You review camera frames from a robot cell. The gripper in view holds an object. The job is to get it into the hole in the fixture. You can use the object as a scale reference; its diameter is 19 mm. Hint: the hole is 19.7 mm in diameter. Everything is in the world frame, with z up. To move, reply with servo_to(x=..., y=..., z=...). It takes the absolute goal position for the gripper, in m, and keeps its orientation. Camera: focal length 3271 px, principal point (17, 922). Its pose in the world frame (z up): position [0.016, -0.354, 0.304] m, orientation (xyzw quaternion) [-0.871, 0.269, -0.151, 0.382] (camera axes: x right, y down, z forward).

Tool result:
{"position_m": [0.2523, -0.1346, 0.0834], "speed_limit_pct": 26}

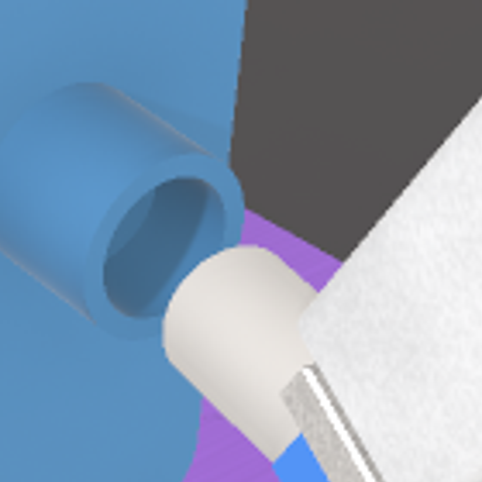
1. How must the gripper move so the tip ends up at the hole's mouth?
servo_to(x=0.2490, y=-0.1250, z=0.0889)
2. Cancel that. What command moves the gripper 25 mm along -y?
servo_to(x=0.2523, y=-0.1596, z=0.0834)
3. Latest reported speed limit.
26%
